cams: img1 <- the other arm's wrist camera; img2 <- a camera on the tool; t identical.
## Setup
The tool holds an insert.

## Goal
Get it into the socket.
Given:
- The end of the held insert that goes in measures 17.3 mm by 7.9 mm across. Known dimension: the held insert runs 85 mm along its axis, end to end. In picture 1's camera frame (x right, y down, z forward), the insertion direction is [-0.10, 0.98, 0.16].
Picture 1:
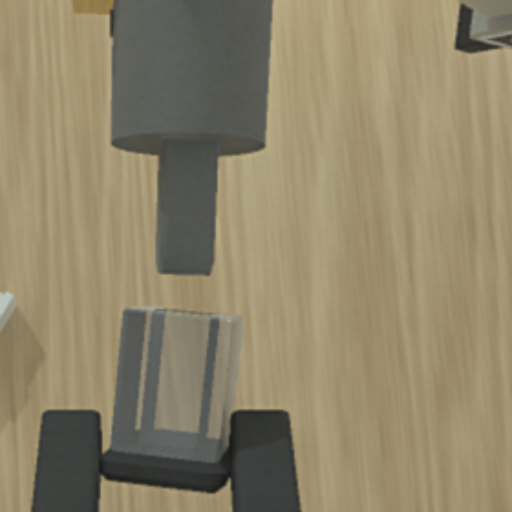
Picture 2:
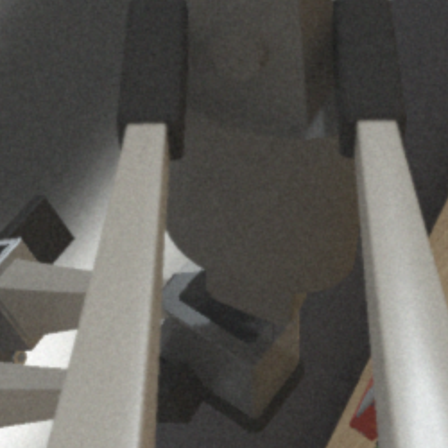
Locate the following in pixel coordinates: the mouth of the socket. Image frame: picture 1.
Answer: x=187, y=312
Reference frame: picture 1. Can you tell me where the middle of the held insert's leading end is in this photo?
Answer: x=183, y=274
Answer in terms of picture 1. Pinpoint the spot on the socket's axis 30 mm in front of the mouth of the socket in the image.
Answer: x=209, y=99
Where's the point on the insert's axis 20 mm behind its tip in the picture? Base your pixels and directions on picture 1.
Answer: x=187, y=137
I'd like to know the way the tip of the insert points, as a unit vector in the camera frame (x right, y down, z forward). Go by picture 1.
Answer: [-0.03, 0.98, 0.17]
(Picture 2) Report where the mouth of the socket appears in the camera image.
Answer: x=225, y=305
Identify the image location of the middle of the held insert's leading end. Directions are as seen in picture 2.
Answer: x=256, y=298
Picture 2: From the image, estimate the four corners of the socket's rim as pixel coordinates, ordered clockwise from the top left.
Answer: x=202, y=267, x=276, y=313, x=250, y=346, x=175, y=297
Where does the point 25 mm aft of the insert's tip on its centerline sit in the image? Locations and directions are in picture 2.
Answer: x=258, y=210
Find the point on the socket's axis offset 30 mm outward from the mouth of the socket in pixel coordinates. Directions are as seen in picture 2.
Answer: x=220, y=210
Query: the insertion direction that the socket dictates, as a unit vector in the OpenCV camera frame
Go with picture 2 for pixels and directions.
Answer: [0.00, 0.70, 0.71]
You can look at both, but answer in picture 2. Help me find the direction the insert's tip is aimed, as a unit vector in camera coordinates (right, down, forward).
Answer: [-0.02, 0.75, 0.66]
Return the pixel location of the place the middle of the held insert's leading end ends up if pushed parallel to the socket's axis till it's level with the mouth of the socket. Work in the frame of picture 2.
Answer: x=256, y=314
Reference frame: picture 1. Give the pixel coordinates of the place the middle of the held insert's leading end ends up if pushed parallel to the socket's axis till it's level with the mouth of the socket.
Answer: x=179, y=310
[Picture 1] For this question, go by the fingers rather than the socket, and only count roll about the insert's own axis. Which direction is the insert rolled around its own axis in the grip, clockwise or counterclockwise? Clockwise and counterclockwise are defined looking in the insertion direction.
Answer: clockwise
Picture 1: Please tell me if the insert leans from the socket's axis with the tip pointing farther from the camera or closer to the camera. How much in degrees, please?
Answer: 1° farther
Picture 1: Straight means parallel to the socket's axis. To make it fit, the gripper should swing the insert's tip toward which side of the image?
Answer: Left
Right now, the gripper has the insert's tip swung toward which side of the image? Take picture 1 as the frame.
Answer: Right
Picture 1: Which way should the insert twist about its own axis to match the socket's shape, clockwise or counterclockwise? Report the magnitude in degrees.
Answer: 11° clockwise
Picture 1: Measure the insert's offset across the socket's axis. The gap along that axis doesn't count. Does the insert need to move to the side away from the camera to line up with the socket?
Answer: No
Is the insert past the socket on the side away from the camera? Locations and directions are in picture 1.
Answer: Yes
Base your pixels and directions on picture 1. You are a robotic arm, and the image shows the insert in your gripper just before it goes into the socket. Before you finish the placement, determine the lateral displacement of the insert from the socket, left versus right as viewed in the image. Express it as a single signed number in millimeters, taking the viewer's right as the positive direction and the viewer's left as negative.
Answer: -1.2 mm
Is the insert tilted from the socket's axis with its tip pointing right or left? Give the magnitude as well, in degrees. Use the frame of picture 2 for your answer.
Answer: 1° left
